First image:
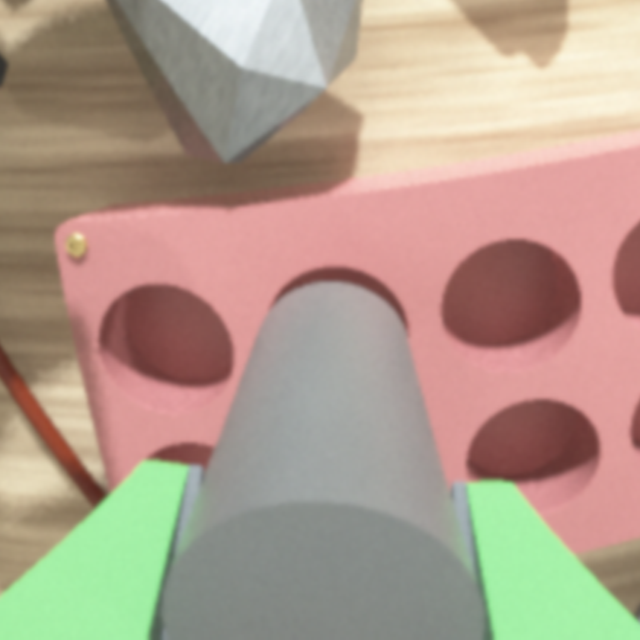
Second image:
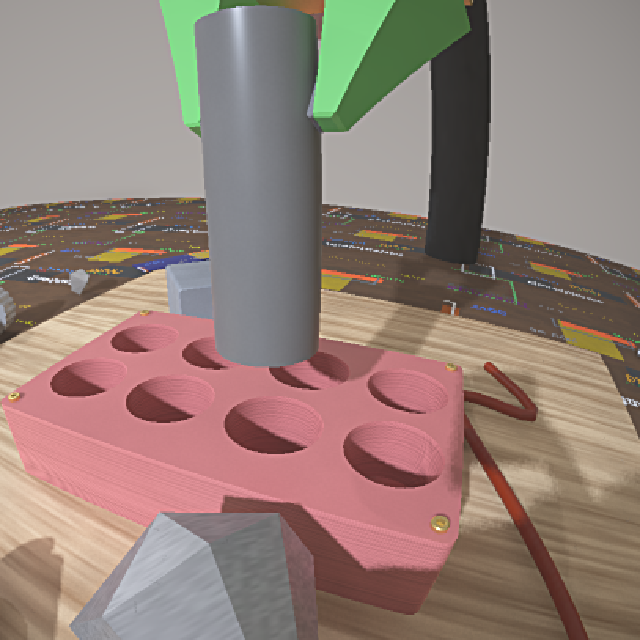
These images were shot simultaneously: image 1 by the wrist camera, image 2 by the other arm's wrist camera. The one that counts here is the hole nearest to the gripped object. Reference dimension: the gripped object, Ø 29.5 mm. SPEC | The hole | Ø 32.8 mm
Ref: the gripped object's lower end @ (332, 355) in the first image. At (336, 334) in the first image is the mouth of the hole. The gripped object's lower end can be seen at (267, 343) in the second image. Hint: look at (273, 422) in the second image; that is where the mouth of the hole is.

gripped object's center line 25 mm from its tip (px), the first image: (330, 401)
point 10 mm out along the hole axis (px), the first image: (335, 347)
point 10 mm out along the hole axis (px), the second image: (274, 396)
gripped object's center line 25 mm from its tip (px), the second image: (265, 257)
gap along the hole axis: 30 mm
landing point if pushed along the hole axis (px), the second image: (265, 429)
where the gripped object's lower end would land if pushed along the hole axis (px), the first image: (337, 314)

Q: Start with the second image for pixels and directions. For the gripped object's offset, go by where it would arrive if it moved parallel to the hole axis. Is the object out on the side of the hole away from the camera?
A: No

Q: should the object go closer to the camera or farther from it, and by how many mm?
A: farther from the camera, 4 mm

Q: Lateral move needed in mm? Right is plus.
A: 3 mm

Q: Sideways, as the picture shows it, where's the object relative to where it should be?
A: Too far left

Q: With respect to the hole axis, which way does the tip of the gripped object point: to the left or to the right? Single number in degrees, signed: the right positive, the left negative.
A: 1.1
